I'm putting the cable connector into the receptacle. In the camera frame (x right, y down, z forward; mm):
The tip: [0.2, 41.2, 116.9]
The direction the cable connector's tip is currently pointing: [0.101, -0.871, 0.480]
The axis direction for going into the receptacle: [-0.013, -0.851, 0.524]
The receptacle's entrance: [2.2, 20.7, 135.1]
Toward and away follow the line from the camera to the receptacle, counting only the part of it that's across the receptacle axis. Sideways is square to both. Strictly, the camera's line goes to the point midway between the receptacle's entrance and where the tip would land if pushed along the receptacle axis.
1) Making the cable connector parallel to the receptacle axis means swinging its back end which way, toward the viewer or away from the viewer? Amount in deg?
3° toward
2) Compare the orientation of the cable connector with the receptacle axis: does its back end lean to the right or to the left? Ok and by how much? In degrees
7° left
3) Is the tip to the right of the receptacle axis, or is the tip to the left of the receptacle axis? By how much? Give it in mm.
2 mm left
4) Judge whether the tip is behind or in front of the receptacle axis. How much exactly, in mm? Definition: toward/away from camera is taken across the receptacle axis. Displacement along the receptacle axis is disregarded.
5 mm in front
